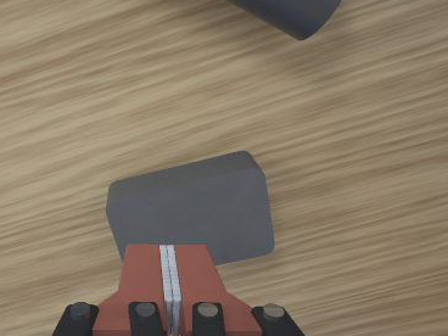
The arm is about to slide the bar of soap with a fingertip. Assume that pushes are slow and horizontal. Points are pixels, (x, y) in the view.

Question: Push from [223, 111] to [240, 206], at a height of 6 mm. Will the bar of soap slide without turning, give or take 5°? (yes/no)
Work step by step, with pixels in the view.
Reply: In the view, it goes mostly down.
The center of mass is at [189, 217]. Projected to the push's height, it's at [187, 211].
The push's line passes right of the center of mass.
Pushing down, right of the center of mass, turns it clockwise.
Answer: no
